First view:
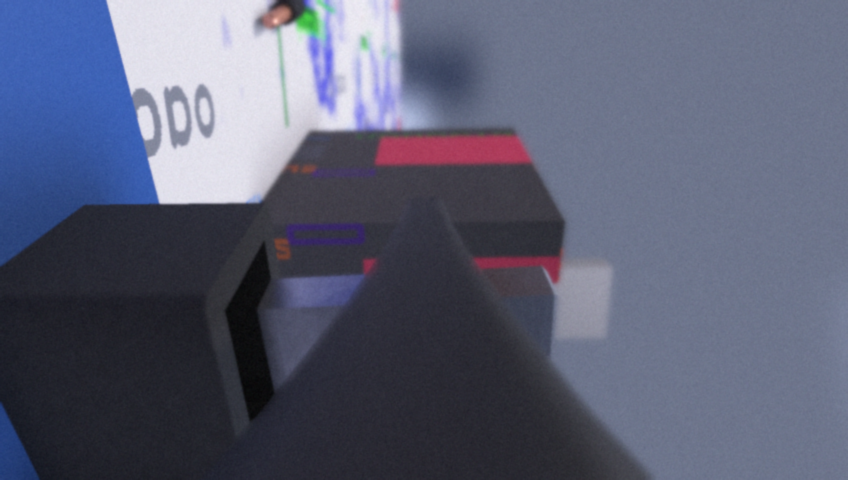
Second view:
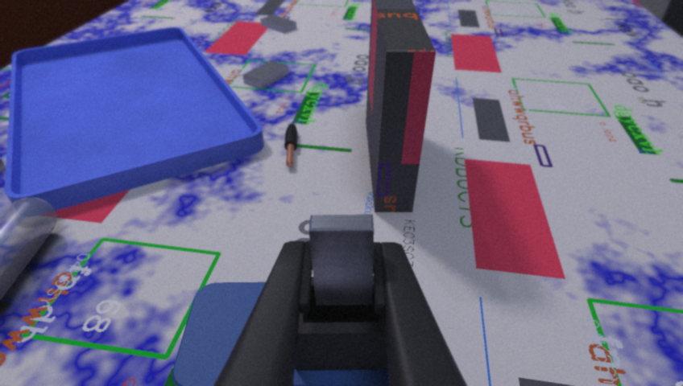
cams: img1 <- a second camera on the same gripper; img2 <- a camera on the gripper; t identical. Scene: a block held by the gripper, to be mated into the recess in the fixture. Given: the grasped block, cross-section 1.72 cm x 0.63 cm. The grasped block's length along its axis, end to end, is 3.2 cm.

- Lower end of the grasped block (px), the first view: (272, 356)
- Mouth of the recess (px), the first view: (264, 364)
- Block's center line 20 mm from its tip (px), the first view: (442, 348)
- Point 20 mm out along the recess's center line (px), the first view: (439, 362)
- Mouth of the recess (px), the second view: (343, 302)
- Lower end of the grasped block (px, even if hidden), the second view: (344, 297)
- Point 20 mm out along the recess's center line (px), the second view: (344, 259)
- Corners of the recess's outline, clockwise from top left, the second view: (304, 285), (381, 284), (386, 321), (302, 323)
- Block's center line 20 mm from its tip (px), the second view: (342, 253)
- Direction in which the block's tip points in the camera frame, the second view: [0.03, 0.79, 0.62]
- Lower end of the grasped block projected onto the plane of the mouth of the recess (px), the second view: (344, 298)
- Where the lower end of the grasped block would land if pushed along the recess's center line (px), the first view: (268, 356)
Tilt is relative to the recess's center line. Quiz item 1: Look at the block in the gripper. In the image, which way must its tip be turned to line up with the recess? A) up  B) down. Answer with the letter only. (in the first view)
A
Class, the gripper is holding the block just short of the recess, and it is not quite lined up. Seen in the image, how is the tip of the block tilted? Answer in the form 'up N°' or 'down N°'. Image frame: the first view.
down 2.2°
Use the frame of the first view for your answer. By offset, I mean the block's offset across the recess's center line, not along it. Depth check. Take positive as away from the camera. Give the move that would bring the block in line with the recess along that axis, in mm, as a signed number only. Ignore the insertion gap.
-1
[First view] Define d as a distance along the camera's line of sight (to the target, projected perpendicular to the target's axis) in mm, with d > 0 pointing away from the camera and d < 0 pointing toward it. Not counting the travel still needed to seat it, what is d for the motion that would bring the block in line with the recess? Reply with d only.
-1
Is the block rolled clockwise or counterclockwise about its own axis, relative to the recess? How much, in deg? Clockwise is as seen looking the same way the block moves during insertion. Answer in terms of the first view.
1.8 deg clockwise
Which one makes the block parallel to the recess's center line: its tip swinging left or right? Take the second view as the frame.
Left
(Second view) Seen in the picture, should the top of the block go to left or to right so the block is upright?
right
